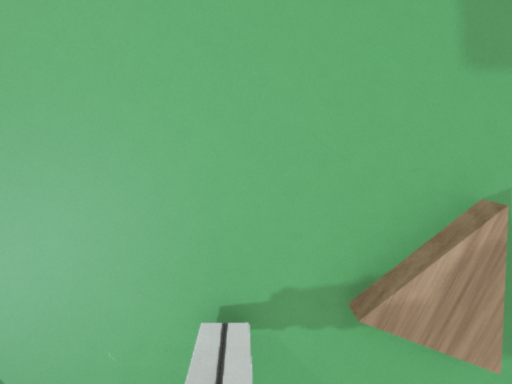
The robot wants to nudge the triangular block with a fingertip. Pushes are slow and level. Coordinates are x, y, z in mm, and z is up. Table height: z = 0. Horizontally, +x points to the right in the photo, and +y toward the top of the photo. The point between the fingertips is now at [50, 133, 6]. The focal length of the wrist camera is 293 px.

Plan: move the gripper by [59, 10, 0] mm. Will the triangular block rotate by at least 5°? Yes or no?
No

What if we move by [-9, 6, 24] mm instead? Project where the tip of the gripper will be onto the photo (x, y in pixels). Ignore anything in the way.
[189, 363]
